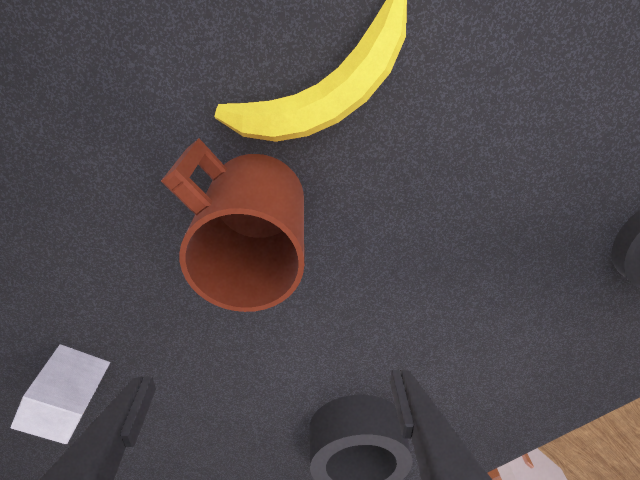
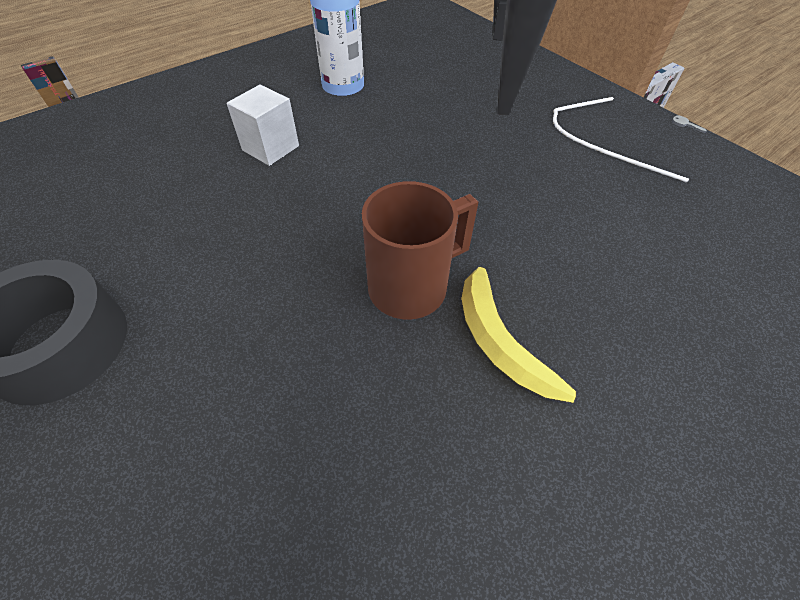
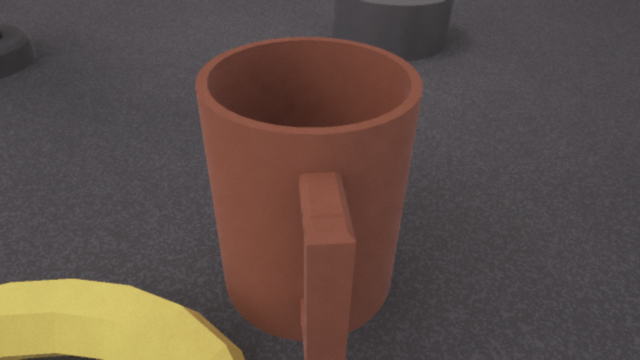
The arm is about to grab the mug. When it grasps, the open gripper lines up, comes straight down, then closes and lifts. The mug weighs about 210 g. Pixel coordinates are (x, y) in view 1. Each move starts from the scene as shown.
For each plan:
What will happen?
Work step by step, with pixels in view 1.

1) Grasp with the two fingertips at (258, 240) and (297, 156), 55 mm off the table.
Way in: clear.
The fingers overlap it by 39 mm from their tips.
Width at the pads: 3 mm
Once gripped, the pads press on it head-on.
Weight: about 210 g
Center of mass: (246, 216), 34 mm horizontally from the middle of where it's gripped
The pads can hold that.
Answer: It's held firmly, and lifts cleanly.

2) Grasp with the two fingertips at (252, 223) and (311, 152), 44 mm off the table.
Way in: clear.
The fingers overlap it by 50 mm from their tips.
Width at the pads: 3 mm
Once gripped, the pads press on it head-on.
Weight: about 210 g
Center of mass: (246, 216), 35 mm horizontally from the middle of where it's gripped
The pads can hold that.
Answer: It's held firmly, and lifts cleanly.

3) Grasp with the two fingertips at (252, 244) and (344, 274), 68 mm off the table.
Way in: clear.
The fingers overlap it by 26 mm from their tips.
Width at the pads: 3 mm
Once gripped, the pads press on it head-on.
Weight: about 210 g
Center of mass: (246, 216), 41 mm horizontally from the middle of where it's gripped
The pads can hold that.
Answer: It's held firmly, and lifts cleanly.
